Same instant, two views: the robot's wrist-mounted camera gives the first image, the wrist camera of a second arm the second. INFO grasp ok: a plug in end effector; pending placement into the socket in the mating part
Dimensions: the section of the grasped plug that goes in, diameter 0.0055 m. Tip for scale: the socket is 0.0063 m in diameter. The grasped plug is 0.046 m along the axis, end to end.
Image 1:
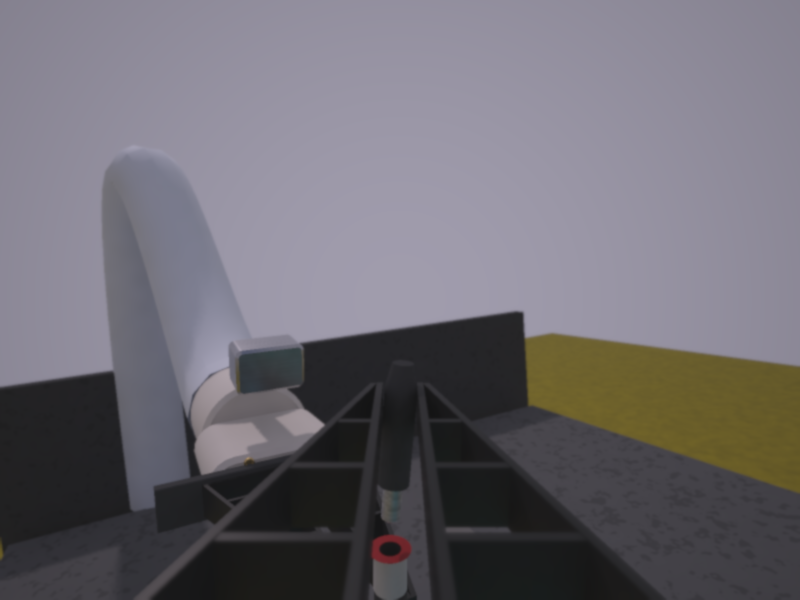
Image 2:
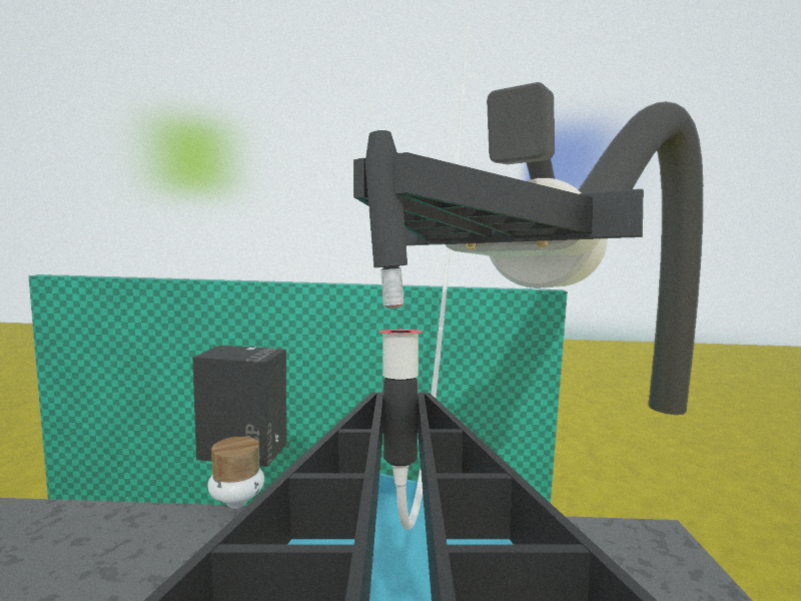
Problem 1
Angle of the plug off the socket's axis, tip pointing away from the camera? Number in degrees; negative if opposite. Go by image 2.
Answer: -1

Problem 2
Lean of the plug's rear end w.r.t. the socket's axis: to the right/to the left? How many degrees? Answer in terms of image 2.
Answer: Left, 5°

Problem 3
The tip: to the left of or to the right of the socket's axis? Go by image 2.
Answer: Left

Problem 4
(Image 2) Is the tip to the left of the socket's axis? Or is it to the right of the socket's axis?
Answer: Left

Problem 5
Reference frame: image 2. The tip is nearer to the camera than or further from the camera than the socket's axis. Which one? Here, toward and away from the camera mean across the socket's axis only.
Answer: Nearer
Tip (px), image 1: [390, 519]
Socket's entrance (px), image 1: [390, 548]
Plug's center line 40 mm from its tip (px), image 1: [401, 383]
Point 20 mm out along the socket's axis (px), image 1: [390, 482]
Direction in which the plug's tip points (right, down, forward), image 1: [-0.08, 0.99, 0.14]
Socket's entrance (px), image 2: [400, 331]
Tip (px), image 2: [394, 307]
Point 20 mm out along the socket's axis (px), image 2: [400, 258]
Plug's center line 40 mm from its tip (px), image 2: [381, 156]
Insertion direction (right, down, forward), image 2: [0.00, 1.00, 0.04]
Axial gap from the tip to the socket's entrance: 6.7 mm
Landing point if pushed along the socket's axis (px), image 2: [394, 332]
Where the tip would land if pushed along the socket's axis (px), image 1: [390, 540]
